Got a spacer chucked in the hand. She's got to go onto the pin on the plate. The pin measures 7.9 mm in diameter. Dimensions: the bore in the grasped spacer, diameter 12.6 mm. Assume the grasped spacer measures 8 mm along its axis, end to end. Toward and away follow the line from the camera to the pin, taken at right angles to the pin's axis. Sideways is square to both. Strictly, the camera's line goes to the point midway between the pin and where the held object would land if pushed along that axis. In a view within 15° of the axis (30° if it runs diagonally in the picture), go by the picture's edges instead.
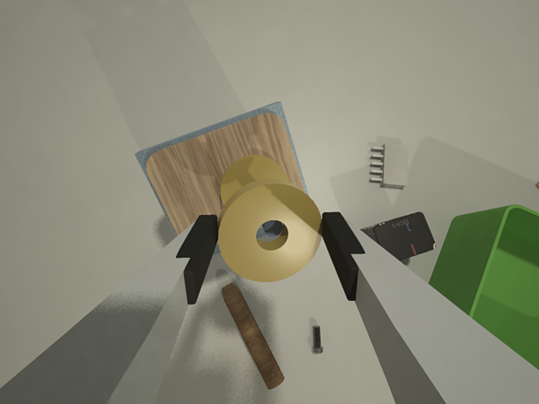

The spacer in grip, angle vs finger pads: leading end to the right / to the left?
Left
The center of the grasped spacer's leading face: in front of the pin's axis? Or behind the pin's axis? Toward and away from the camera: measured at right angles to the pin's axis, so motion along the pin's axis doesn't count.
In front
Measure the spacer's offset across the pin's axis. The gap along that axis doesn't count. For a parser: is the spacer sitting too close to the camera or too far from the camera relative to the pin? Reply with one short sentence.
It is too close to the camera.
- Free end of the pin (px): (273, 227)
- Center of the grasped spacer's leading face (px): (267, 227)
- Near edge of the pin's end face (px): (269, 219)
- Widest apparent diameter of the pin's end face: 19 px
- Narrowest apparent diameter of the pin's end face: 17 px
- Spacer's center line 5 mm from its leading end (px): (270, 232)
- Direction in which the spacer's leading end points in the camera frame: [-0.22, -0.30, 0.93]
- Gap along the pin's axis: 0.09 cm
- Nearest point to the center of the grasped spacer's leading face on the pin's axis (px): (273, 228)
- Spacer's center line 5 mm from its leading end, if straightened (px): (270, 232)
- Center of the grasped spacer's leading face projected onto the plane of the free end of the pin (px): (267, 226)
